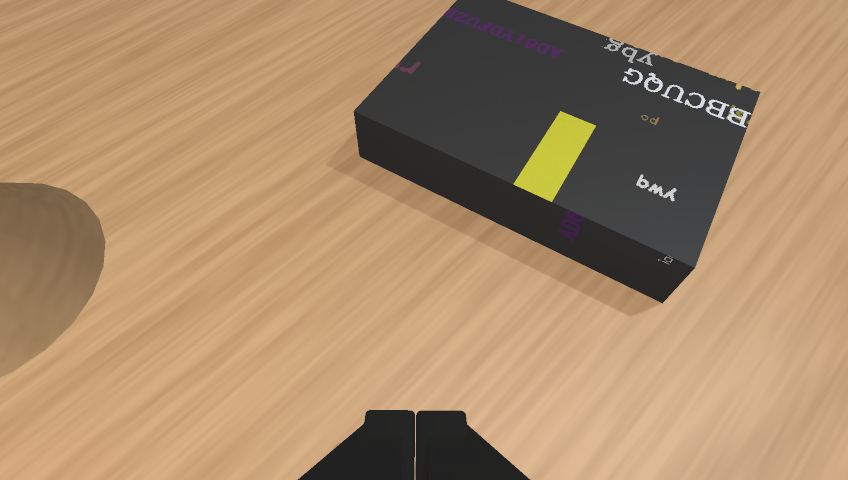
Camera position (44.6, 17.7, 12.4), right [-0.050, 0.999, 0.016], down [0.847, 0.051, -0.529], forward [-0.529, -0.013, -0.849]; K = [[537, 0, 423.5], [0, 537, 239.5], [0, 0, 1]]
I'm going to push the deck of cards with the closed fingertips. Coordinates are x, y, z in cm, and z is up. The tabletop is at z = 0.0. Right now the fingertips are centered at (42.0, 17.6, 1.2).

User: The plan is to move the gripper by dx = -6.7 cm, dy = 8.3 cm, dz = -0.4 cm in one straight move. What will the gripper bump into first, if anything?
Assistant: The deck of cards

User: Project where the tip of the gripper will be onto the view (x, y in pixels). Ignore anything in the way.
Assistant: (733, 190)

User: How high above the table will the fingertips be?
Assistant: 0.8 cm
